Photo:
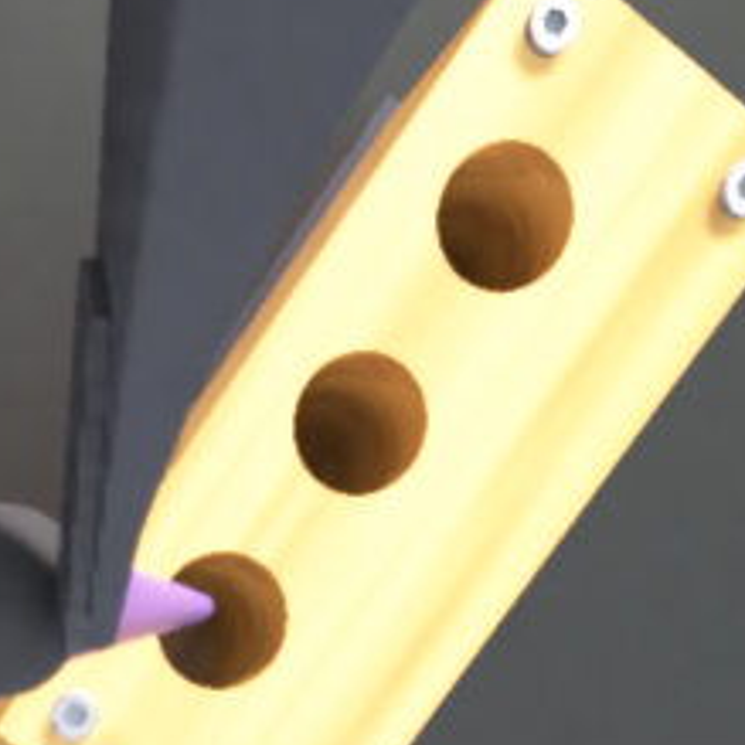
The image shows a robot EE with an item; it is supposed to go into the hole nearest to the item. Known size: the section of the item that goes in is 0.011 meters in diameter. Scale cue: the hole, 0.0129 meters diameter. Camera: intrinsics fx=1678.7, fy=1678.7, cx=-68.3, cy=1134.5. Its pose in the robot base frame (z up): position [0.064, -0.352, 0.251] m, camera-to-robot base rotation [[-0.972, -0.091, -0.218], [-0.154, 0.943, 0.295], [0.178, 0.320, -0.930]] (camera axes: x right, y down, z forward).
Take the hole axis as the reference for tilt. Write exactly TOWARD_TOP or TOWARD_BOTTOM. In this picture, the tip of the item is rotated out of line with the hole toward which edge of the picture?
TOWARD_TOP
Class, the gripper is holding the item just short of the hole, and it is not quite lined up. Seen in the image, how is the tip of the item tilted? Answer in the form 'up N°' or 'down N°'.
up 3.3°
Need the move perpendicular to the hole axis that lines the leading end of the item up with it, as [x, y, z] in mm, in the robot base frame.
[-3.4, 0.1, 0.6]
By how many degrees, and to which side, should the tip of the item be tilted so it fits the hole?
33.6° to the left
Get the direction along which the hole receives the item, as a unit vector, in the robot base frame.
[-0.16, 0.08, -0.98]
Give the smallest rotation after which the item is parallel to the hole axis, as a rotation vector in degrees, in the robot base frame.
[8, -33, -4]
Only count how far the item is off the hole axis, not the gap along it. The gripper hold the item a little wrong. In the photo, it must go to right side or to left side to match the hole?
Right side
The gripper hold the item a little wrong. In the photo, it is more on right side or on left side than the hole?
Left side
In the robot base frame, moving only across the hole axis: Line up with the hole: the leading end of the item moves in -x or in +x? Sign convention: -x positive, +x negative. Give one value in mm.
3.4
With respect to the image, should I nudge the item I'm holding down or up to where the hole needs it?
down
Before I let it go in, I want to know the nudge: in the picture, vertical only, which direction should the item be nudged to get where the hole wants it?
Down
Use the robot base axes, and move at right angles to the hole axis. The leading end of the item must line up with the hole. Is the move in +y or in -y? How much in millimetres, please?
0.1 mm +y
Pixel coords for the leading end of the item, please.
[201, 607]
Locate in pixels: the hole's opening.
[221, 621]
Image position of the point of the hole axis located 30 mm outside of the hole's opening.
[297, 592]
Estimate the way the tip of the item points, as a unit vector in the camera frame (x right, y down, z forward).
[0.53, -0.25, 0.81]
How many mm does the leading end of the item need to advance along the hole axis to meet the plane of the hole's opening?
Can't tell exactly when looking along the axis: roughly 0 to 17 mm. A side view would help.
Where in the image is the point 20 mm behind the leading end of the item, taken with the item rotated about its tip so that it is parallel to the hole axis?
[248, 587]
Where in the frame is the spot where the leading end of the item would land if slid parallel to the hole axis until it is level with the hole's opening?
[186, 614]
